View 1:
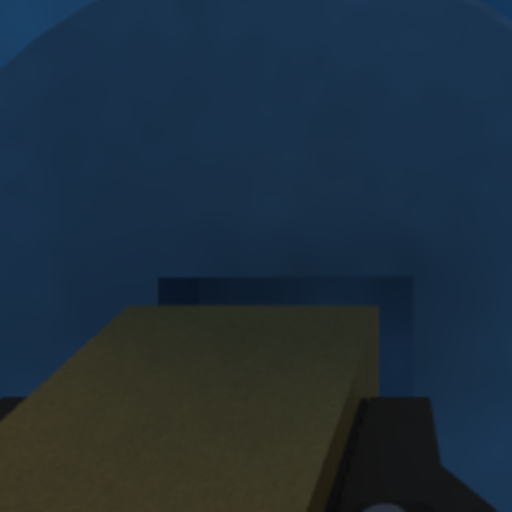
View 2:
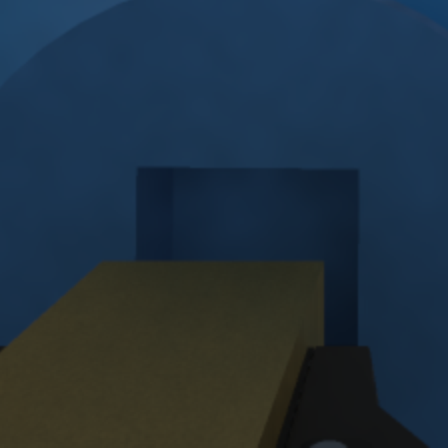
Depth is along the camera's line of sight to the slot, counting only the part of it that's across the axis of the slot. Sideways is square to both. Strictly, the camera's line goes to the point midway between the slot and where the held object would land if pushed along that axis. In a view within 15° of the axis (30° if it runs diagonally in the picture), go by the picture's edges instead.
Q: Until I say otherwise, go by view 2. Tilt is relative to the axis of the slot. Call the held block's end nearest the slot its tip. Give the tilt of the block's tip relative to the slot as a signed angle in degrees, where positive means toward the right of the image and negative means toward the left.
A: -2°
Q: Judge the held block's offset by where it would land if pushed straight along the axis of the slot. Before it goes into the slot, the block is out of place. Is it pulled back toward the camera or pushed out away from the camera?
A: Pushed out
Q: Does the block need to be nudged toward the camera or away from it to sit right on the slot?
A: Toward it
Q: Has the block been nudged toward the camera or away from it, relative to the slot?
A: Away from it
